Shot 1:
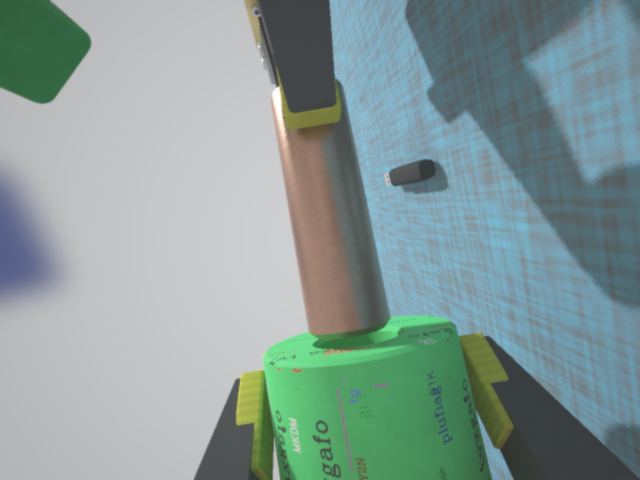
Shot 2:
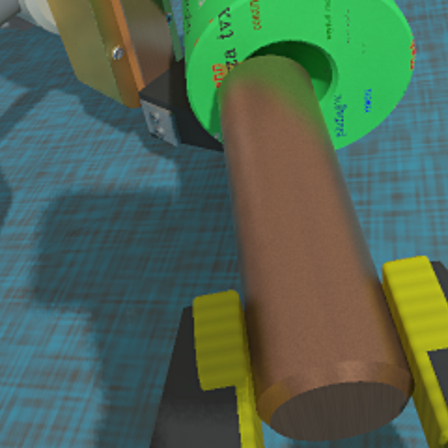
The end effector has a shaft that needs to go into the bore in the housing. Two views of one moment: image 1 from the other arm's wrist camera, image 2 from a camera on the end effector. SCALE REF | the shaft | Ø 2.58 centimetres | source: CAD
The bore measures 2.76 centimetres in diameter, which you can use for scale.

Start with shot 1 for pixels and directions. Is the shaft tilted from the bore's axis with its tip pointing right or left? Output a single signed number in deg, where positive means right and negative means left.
0
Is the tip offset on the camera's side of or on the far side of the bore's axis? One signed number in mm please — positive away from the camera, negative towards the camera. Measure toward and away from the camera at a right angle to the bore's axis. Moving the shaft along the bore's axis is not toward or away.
-6
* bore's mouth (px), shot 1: [357, 336]
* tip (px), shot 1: [350, 330]
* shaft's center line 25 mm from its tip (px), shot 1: [335, 252]
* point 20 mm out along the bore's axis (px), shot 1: [346, 276]
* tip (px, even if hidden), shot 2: [263, 89]
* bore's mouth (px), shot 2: [284, 84]
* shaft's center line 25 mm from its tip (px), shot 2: [279, 155]
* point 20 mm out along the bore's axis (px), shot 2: [298, 134]
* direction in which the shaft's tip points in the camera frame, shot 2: [-0.09, -0.61, 0.79]
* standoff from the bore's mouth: 3 mm
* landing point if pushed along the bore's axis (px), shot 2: [262, 82]
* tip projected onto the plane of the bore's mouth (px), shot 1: [352, 341]
